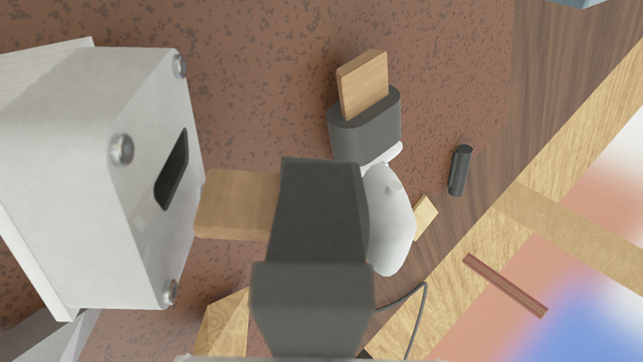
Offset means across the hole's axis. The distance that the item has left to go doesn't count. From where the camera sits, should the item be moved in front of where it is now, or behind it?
in front
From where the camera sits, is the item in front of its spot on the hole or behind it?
behind
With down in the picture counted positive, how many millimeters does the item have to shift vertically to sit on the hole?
-9.4 mm
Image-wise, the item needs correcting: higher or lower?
Higher
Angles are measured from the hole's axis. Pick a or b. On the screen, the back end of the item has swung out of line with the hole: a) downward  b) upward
a
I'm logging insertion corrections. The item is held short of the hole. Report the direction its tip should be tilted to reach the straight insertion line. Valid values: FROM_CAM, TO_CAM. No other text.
FROM_CAM
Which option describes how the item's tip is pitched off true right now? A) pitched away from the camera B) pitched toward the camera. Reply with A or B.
B
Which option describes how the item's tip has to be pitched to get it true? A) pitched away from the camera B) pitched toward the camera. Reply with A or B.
A
